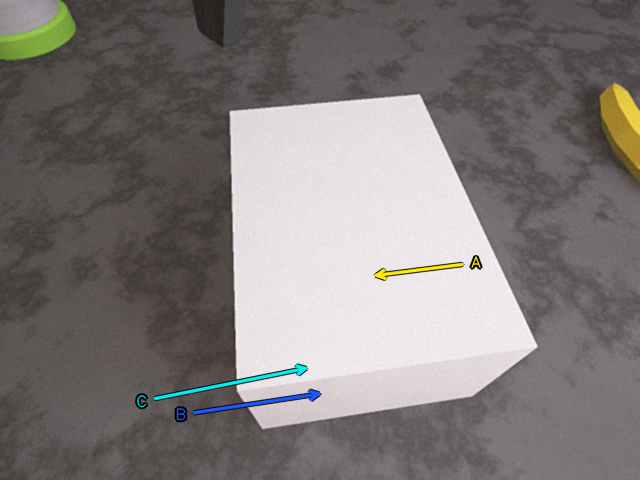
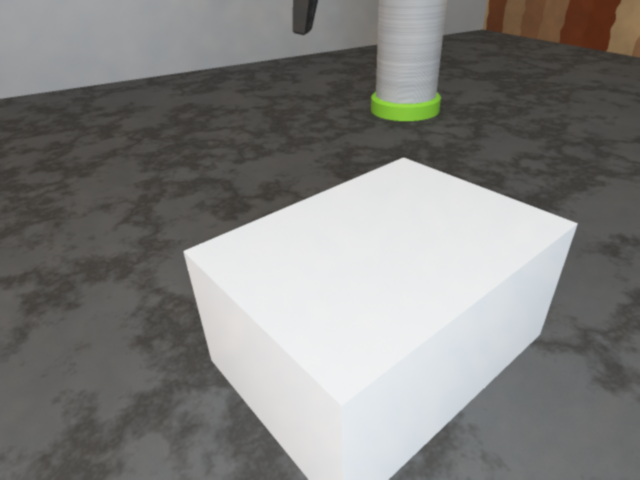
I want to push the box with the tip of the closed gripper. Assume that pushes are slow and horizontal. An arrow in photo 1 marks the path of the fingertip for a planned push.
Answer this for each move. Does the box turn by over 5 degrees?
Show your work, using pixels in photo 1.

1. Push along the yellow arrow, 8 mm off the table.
Center of mass: (347, 248)
Path: (462, 264) to (376, 275)
Looking along the push, its line passes 3 mm left of the center of mass.
That leaves almost no lever to turn it.
Answer: No.
